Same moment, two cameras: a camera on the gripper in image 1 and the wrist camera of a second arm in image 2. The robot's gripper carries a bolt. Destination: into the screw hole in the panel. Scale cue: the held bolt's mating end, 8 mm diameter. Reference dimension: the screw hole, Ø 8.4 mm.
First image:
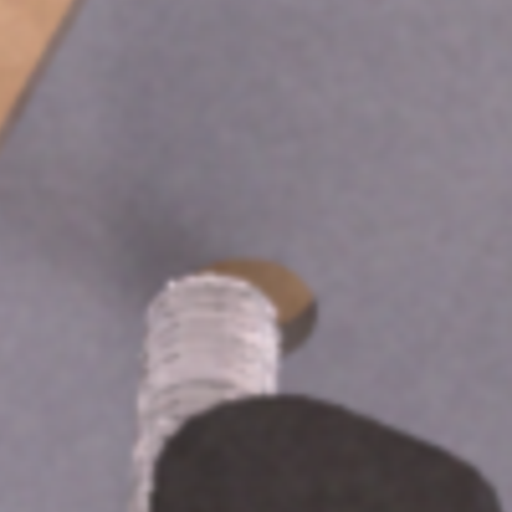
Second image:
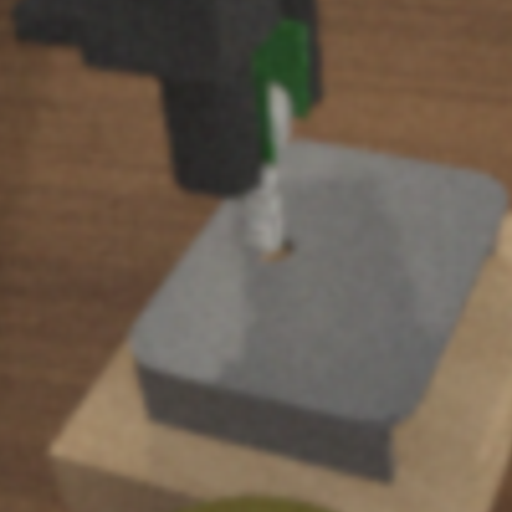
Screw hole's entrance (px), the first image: x=247, y=312
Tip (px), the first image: x=212, y=322
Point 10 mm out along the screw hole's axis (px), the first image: x=240, y=430
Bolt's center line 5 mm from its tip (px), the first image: x=208, y=381
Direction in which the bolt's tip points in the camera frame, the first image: [0.02, -0.80, 0.61]
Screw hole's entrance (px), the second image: x=274, y=249
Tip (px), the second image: x=264, y=242
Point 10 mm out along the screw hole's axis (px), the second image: x=270, y=211
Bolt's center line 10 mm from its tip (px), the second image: x=259, y=204
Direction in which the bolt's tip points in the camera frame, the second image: [0.01, 0.71, 0.70]
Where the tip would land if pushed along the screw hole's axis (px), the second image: x=264, y=248
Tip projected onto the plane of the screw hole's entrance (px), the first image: x=213, y=303
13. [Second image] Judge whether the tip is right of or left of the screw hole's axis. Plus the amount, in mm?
2 mm left
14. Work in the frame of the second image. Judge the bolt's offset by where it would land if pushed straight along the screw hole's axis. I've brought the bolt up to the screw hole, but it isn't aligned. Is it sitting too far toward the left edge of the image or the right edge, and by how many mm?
The left edge, 2 mm
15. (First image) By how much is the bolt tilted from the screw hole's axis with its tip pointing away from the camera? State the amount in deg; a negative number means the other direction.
0
